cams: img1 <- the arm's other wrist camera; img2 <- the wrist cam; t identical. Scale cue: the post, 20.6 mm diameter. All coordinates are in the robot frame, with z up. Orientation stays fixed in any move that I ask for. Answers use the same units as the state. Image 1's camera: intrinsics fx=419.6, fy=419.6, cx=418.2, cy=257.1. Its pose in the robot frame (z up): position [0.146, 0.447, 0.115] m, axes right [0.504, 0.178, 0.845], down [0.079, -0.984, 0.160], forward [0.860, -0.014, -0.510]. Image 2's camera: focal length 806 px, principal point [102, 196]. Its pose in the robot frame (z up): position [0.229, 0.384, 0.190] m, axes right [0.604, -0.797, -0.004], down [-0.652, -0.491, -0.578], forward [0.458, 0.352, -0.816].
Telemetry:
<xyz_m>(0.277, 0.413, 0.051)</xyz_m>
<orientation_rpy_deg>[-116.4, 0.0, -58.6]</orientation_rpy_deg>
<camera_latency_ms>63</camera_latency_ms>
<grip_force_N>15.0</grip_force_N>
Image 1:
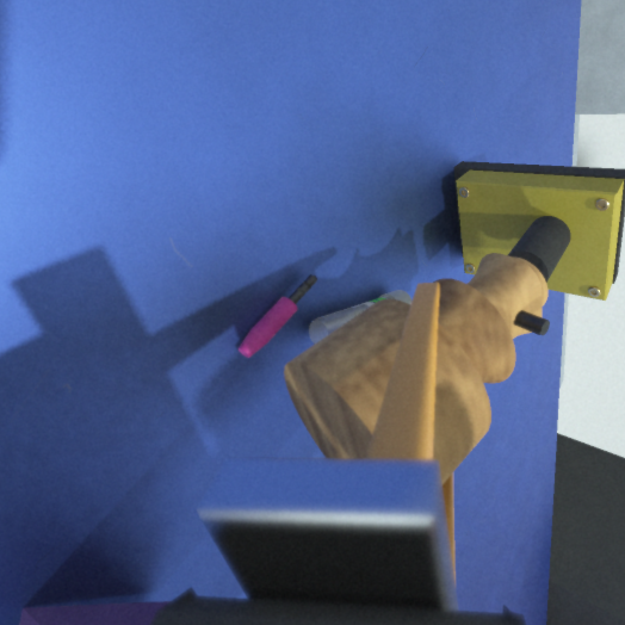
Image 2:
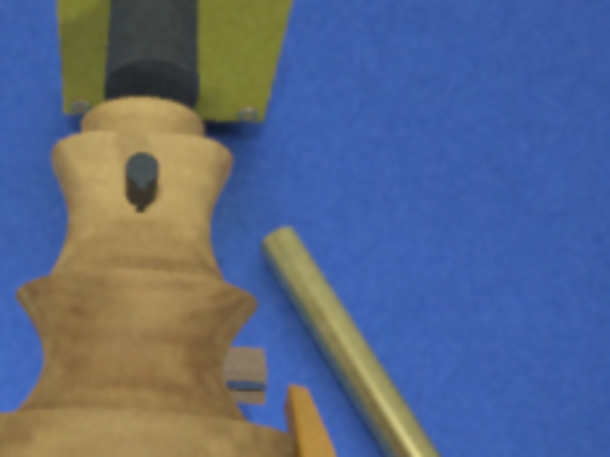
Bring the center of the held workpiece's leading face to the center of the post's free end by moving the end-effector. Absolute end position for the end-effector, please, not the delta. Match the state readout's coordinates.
(0.288, 0.418, 0.049)
